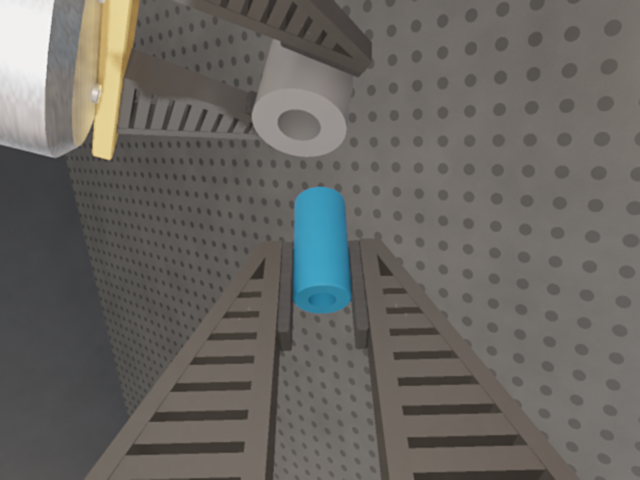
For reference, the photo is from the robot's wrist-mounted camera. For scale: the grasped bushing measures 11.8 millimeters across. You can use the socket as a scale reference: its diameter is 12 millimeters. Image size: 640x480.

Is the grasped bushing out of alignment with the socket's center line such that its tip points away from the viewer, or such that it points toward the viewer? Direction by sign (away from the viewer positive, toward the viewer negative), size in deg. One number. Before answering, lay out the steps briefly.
If it were straight, the grasped bushing would be seen about 57° from end-on
It's seen about 48° from end-on
Its tail end leans 57 - 48 = 9° toward the viewer, so its tip points away from the viewer
=> +9

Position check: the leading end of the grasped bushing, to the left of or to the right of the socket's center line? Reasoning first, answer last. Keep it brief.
Tip at [319, 204], socket at [299, 125]
Gap along the axis ≈ 27.8 mm
Pushed straight in, it lands at [333, 116]
Its miss has a component of 32.6 px to the right
Scale that way ≈ 3.74 px/mm
Offset = 32.6 / 3.74 = 8.7 mm
=> Right

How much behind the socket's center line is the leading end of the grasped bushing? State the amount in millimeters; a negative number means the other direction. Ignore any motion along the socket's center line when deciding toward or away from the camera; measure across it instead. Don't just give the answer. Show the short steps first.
Tip at [319, 204], socket at [299, 125]
Gap along the axis ≈ 27.8 mm
Pushed straight in, it lands at [333, 116]
Its miss has a component of 15.3 px toward the viewer
Scale that way ≈ 2.63 px/mm
Offset = 15.3 / 2.63 = 5.8 mm
=> -5.8

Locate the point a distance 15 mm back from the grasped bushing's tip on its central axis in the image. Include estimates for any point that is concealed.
[321, 256]

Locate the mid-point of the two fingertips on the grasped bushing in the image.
[321, 251]

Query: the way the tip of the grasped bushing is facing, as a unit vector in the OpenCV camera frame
[-0.02, -0.79, 0.61]

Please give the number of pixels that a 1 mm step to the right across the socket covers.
3.7

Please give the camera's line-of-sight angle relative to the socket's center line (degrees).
48

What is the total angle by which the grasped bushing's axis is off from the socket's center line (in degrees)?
12
